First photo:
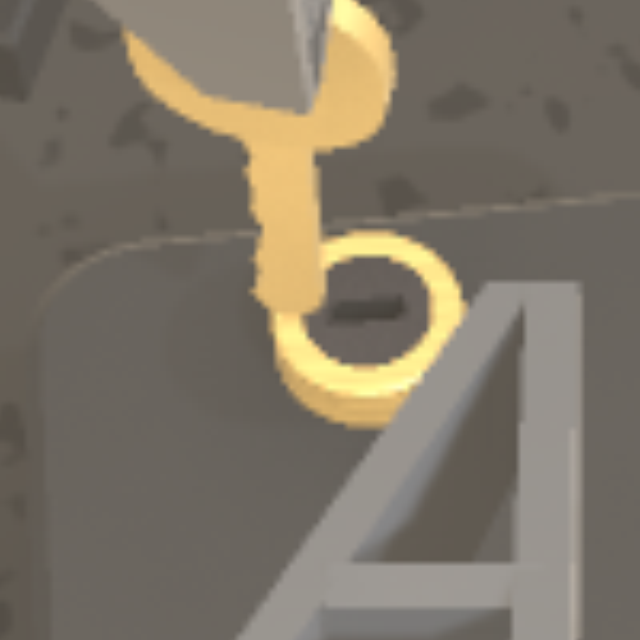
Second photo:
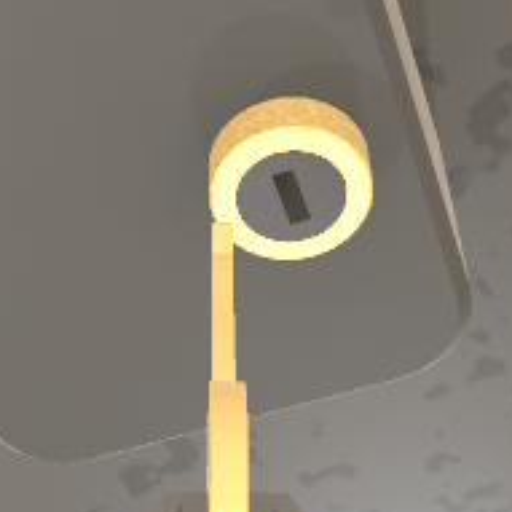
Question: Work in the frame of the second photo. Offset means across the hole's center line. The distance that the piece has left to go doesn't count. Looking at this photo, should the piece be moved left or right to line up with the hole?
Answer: It should be moved right.
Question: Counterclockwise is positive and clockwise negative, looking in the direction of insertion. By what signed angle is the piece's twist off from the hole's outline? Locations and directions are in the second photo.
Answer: -20°
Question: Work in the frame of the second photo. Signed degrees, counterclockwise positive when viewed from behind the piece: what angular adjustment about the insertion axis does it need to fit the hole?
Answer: +20
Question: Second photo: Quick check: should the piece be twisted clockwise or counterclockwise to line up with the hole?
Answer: counterclockwise
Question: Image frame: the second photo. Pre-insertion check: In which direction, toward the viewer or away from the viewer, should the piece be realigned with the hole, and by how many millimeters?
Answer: Away from the viewer, 5.6 mm
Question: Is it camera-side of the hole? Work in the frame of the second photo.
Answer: Yes.
